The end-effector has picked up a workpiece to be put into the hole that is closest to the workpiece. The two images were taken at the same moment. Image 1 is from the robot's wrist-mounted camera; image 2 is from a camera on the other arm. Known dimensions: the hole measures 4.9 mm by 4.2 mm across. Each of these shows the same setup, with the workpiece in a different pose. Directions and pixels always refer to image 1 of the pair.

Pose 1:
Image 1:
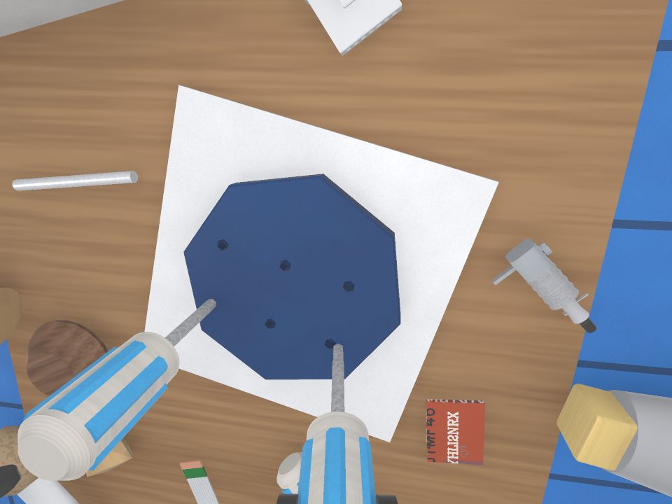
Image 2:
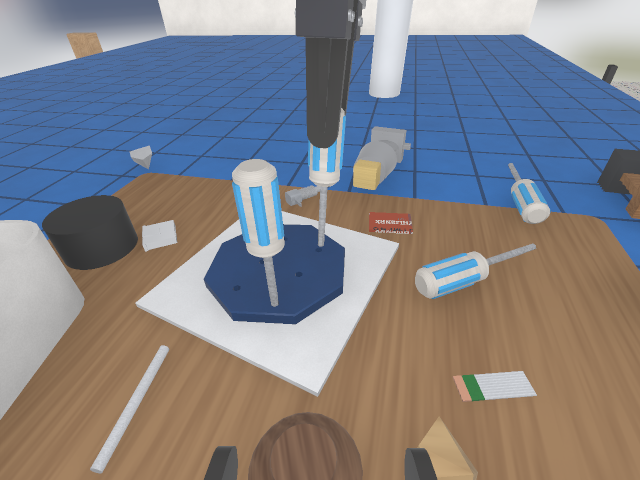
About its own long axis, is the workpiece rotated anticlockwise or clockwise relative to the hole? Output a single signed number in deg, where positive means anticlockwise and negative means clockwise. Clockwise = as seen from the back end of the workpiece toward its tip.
12
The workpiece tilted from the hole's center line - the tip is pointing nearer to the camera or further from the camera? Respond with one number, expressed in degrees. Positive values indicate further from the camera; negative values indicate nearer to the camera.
0
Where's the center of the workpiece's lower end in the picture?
[338, 347]
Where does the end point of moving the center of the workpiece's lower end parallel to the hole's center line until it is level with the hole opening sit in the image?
[338, 346]

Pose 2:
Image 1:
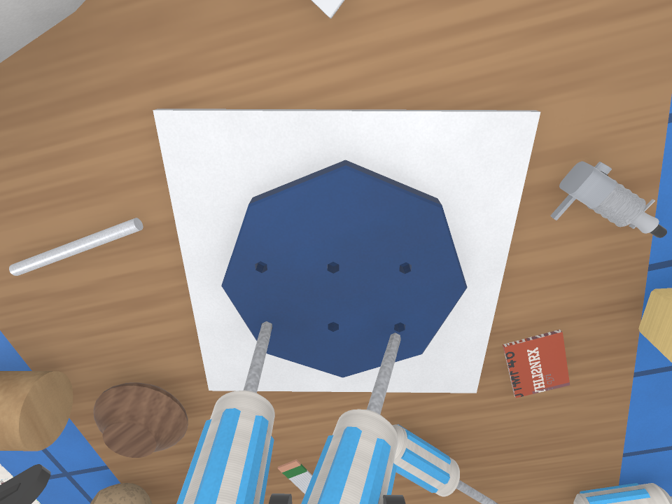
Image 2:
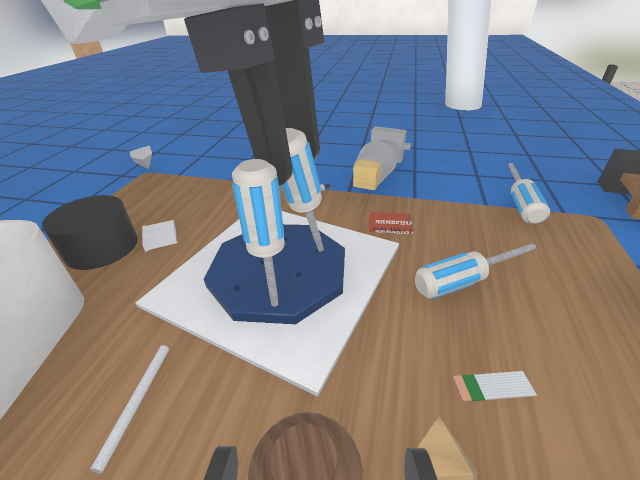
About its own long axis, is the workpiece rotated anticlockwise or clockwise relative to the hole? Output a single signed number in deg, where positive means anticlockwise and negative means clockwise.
9
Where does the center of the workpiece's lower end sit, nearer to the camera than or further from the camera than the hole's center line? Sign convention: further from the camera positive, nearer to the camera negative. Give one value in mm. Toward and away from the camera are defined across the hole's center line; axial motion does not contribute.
2.1
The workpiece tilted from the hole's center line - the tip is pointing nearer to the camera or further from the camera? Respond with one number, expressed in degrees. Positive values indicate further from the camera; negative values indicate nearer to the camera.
6
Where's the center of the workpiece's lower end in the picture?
[395, 336]
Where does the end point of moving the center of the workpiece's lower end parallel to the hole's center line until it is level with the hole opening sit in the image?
[395, 332]

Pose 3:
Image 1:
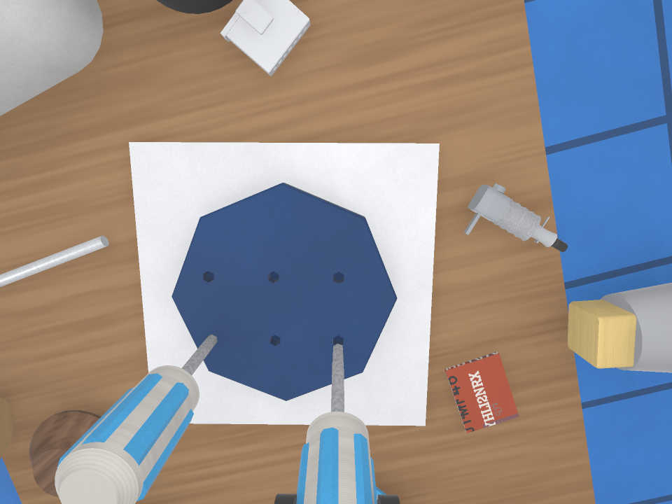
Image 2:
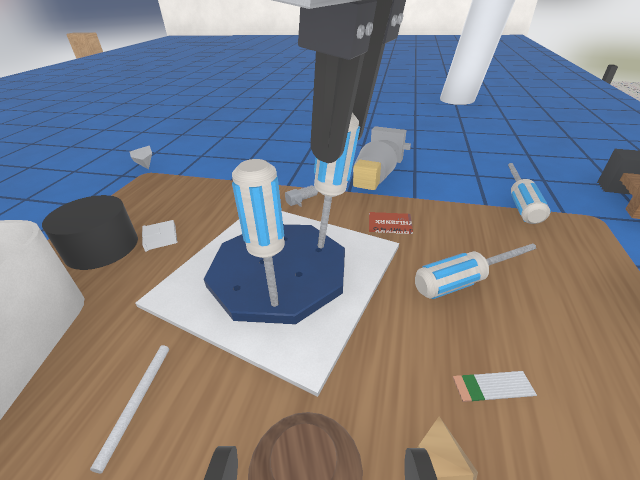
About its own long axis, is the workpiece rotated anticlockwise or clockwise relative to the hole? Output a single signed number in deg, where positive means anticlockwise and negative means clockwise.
7
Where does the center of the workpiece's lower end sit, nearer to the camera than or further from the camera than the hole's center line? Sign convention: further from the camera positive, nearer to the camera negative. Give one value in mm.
1.4
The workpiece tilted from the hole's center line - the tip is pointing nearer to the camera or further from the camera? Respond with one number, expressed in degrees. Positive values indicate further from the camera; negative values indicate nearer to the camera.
-9
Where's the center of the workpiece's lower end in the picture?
[338, 347]
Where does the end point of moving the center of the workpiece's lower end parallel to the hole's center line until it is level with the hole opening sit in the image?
[338, 344]

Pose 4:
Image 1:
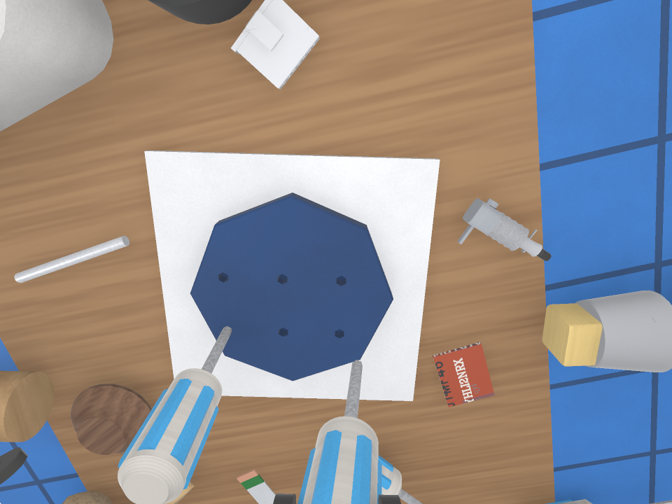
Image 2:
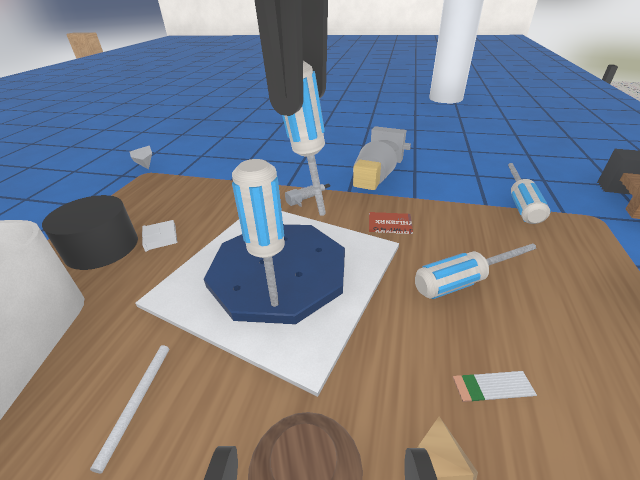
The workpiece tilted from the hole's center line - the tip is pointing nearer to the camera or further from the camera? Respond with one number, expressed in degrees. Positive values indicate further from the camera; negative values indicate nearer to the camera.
6
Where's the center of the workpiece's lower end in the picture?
[357, 364]
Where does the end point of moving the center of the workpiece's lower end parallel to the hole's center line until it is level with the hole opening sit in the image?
[355, 333]
